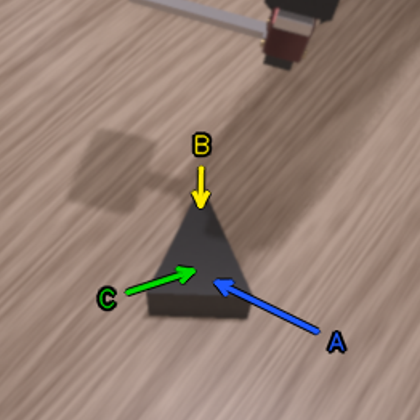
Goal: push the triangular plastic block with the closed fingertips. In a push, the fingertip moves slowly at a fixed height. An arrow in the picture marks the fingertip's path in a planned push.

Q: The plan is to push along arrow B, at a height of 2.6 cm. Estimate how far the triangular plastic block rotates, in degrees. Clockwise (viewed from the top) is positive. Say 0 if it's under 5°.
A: 0
